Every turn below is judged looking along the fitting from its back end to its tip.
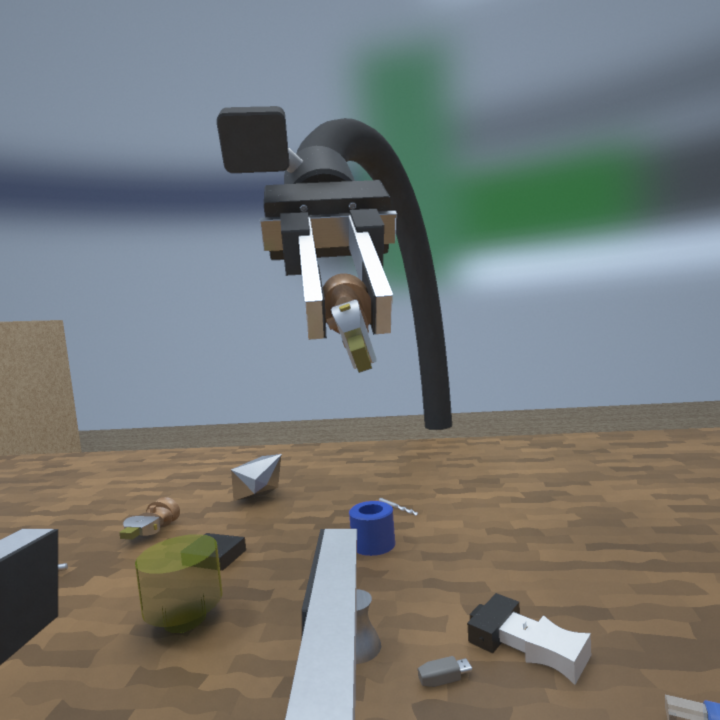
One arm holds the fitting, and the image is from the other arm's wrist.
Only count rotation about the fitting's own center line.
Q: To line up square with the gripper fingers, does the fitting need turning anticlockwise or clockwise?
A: anticlockwise
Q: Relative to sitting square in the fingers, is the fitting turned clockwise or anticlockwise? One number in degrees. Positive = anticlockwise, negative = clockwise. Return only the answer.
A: -16
